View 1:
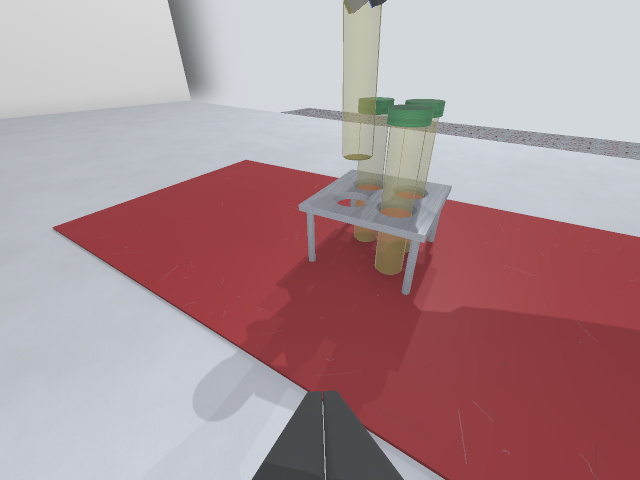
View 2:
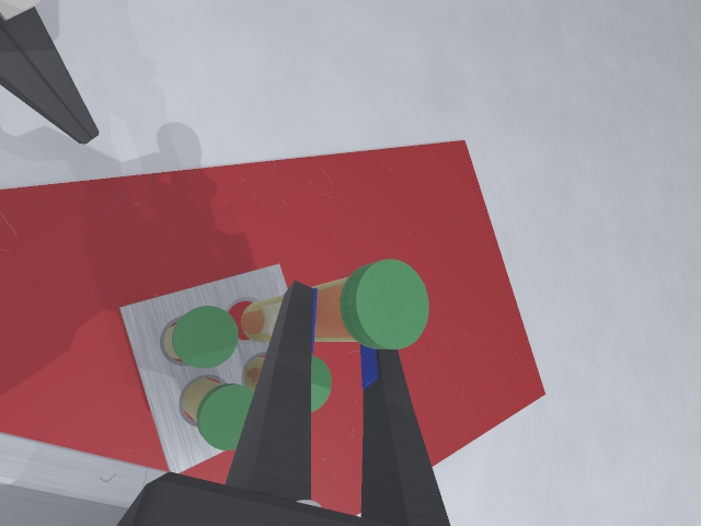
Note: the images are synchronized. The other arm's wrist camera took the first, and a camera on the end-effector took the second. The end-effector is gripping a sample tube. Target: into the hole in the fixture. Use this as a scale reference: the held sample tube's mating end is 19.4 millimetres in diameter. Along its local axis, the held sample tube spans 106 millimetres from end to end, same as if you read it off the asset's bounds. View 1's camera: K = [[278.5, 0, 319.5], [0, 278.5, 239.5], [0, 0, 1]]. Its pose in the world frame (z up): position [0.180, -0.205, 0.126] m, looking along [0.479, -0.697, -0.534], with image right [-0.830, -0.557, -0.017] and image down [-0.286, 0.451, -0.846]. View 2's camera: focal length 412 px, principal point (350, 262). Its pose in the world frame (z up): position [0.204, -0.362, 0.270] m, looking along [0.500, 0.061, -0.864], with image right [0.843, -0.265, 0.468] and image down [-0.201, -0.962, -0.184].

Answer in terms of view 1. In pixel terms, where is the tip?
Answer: (357, 157)
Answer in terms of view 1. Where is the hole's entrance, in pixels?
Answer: (351, 198)
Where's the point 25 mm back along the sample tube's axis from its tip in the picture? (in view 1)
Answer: (358, 114)
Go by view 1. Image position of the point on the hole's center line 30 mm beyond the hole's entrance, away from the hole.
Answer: (353, 155)
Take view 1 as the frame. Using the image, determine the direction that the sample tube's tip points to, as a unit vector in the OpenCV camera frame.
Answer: [0.03, 0.87, 0.49]
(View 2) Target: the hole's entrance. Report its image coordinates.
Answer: (247, 320)
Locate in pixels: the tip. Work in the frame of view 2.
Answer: (260, 321)
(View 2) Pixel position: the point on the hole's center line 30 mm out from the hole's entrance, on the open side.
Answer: (263, 315)
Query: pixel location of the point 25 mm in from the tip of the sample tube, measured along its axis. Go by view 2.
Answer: (279, 319)
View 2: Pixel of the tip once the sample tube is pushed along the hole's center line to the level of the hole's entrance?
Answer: (245, 324)
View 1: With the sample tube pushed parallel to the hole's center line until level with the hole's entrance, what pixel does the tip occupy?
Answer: (355, 198)
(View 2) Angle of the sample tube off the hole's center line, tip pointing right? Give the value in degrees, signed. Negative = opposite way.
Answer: -3
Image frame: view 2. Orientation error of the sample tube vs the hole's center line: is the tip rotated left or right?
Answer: left
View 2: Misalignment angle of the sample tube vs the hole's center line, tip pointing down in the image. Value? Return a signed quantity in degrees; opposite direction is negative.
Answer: -1
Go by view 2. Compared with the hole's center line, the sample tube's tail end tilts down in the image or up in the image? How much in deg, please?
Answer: 1° down
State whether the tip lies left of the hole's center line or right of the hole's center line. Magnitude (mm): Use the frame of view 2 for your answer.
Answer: 0.7 mm left
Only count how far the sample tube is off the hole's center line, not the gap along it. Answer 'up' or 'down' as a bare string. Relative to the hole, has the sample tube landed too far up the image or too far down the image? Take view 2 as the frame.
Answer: down
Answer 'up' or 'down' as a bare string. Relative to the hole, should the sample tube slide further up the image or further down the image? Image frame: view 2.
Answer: up
